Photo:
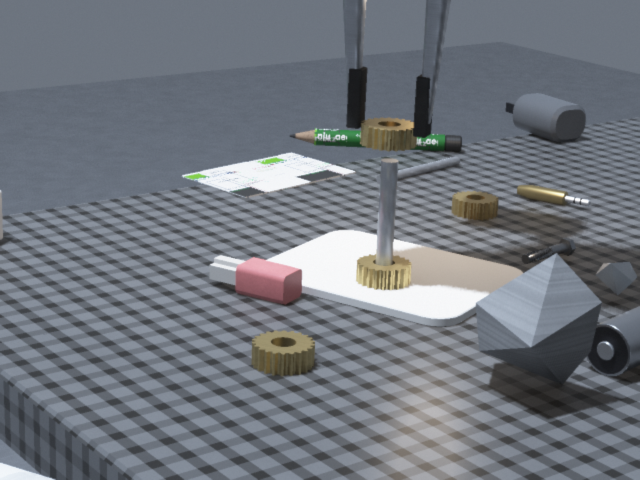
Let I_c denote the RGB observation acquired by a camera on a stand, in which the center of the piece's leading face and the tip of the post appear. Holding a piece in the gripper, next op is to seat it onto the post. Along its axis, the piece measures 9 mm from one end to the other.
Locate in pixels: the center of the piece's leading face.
(388,144)
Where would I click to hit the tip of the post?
(389,160)
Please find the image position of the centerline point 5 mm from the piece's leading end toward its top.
(388,133)
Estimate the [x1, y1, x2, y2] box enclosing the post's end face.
[381, 158, 398, 162]
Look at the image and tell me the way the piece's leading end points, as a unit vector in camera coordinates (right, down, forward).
[-0.04, 0.95, 0.31]
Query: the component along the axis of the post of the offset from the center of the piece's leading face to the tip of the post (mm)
7
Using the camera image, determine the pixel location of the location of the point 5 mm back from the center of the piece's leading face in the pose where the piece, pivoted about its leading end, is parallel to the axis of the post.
(388,133)
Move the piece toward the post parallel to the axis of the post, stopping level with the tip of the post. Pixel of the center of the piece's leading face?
(387,160)
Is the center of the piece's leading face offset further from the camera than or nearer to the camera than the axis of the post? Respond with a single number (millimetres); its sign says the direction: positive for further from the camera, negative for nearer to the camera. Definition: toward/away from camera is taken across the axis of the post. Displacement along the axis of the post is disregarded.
0
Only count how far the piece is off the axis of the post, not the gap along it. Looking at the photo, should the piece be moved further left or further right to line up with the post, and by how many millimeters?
Further right, 1 mm
